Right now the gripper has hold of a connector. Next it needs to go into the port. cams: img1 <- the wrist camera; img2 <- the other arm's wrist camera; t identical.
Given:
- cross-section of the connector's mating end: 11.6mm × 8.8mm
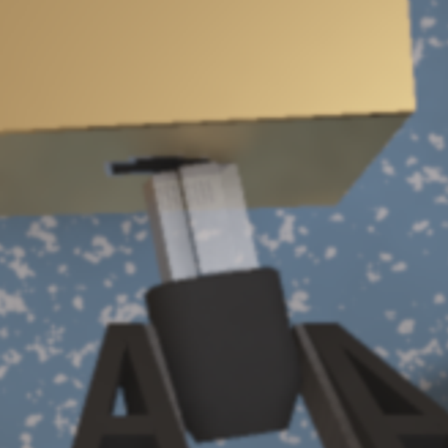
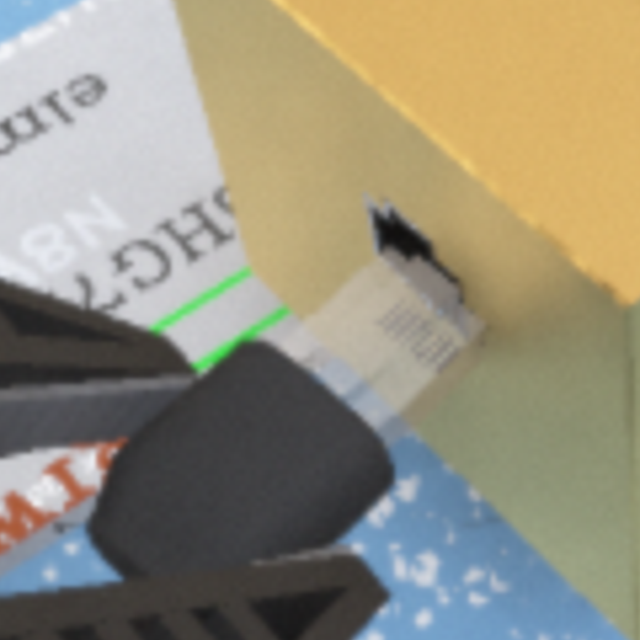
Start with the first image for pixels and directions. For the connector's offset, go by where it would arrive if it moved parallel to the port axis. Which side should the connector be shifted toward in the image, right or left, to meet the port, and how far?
Left, 4 mm
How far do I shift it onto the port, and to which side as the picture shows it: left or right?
4 mm to the left
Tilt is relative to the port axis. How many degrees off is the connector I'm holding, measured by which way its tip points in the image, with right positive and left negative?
-9°
